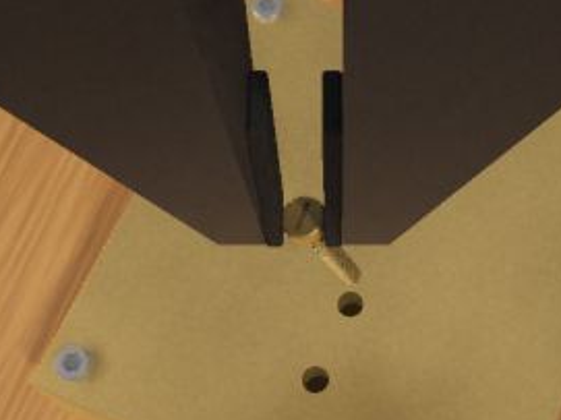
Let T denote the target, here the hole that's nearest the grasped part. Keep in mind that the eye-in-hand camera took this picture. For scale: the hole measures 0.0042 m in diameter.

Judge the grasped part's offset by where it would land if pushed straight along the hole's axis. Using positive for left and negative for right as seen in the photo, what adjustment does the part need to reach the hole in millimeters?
+0.8 mm
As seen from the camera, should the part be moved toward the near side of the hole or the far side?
far
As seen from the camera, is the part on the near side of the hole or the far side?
near
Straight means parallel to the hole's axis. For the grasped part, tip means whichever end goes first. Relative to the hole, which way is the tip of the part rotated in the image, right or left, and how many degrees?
Right, 12.3 degrees
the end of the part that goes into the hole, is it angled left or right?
right
